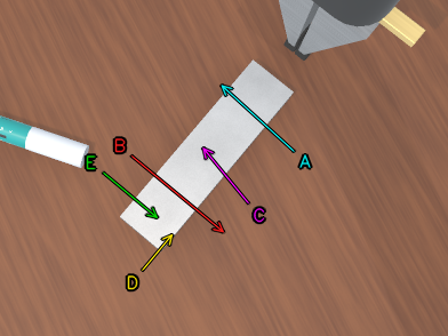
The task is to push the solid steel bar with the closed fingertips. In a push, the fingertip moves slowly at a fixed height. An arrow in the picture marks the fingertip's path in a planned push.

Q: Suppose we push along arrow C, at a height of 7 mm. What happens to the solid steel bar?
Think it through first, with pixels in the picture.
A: The push goes from (248, 203) to (203, 148).
In the picture, it goes mostly up.
The center of mass is at (207, 155).
The push's line passes through the center of mass.
Pushing up, through the center of mass, slides it with almost no turn.
Answer: It slides along with almost no turn.
